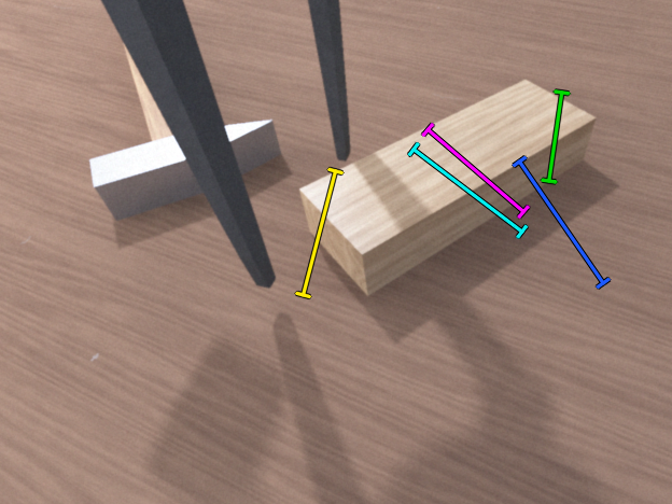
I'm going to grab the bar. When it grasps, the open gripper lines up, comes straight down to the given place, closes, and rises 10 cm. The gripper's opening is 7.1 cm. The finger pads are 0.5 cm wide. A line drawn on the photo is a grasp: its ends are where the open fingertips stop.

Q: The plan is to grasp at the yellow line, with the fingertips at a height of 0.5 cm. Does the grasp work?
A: No.
